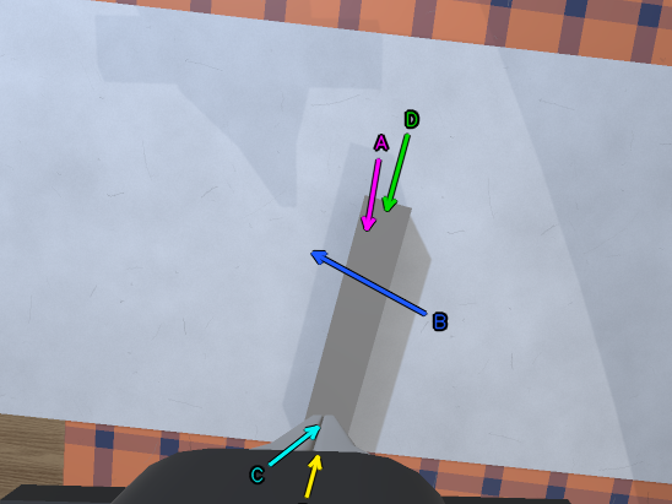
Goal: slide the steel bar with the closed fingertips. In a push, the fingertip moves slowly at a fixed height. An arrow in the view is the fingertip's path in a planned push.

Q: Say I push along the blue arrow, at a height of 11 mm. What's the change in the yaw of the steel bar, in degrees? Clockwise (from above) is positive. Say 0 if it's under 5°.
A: -35

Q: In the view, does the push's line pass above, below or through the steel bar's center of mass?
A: Above it

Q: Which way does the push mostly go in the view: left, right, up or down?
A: left

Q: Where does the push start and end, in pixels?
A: From (424, 313) to (313, 253)
